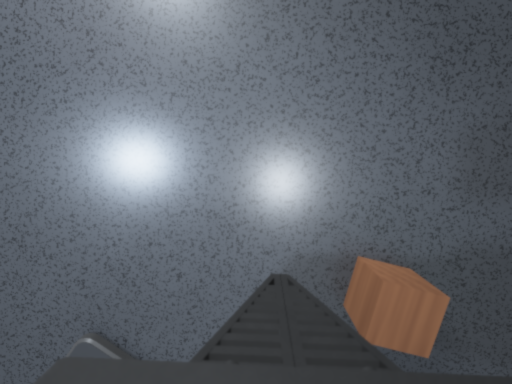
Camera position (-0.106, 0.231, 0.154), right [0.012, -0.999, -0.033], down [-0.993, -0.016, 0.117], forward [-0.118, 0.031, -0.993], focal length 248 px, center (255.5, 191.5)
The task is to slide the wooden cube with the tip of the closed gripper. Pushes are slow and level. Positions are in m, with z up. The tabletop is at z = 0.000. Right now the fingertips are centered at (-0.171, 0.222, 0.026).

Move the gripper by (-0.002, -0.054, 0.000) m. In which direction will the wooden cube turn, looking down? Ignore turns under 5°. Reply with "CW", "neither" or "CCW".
CW

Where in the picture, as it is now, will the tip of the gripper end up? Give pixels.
(380, 288)

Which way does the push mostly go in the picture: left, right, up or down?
right

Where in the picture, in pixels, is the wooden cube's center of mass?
(389, 301)

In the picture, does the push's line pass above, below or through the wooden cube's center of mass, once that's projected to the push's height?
Above it
